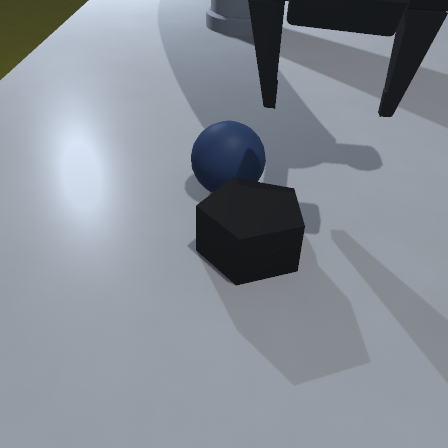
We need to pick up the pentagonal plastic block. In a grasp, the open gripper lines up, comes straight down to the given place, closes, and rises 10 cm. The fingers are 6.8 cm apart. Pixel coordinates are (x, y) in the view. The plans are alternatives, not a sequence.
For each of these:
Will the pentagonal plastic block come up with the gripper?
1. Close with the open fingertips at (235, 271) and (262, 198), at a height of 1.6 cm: Yes.
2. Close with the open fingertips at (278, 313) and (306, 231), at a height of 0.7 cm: No.
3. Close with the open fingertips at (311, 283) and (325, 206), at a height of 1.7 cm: No.
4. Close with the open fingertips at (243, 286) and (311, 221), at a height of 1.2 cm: No.
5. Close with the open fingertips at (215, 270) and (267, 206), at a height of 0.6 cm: Yes.
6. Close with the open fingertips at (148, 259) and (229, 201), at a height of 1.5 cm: No.
